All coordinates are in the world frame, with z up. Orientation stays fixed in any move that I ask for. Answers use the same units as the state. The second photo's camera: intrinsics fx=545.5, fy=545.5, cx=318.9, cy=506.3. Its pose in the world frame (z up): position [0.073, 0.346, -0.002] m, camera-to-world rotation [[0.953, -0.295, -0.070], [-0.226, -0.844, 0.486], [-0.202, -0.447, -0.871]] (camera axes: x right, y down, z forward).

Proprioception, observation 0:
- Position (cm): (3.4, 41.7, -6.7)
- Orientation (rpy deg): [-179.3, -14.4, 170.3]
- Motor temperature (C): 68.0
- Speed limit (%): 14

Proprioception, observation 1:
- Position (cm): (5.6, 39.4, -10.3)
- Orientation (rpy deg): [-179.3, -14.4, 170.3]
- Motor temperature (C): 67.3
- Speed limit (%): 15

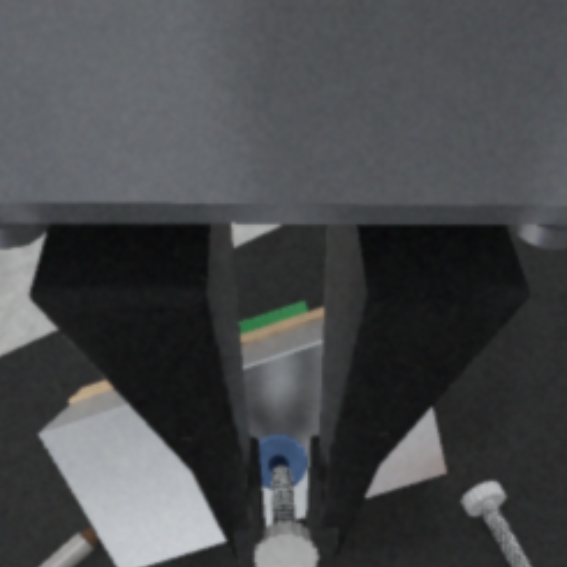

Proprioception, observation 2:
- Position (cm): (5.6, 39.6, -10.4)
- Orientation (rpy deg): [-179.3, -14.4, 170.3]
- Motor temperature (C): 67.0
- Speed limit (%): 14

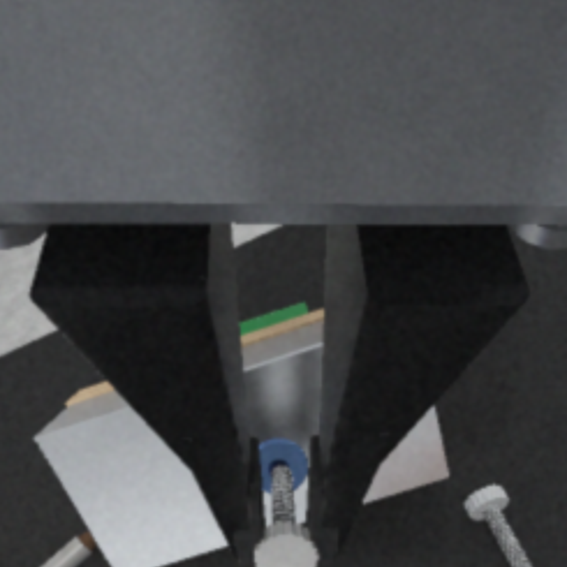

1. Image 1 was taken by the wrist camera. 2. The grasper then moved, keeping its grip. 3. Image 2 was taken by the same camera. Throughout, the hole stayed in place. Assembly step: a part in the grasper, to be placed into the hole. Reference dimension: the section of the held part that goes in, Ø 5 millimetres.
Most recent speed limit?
14%

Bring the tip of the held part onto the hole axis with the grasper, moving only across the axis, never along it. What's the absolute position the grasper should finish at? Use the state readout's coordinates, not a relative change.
(5.5, 39.6, -10.4)
